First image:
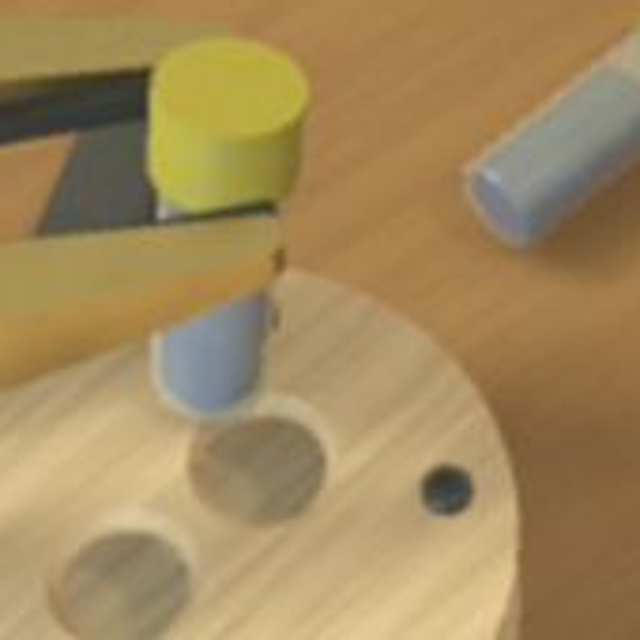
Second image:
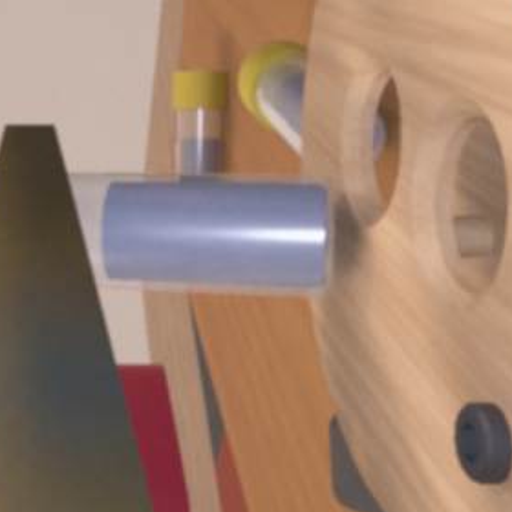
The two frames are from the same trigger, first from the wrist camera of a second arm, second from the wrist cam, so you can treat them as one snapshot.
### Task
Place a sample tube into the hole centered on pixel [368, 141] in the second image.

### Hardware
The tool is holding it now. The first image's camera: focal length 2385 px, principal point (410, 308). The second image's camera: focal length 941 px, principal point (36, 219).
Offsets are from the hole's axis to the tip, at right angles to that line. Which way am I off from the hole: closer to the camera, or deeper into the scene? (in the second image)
Deeper into the scene.
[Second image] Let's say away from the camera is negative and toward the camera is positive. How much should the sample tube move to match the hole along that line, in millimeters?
+5.0 mm
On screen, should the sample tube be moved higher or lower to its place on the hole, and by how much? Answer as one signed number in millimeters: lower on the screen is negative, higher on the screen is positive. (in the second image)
+10.1 mm
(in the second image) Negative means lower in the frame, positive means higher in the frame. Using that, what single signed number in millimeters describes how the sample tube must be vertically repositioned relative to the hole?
+10.1 mm
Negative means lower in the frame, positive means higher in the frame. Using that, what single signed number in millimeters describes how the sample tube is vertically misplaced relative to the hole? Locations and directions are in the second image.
-10.1 mm
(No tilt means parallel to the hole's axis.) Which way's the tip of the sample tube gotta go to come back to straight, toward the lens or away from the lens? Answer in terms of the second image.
Away
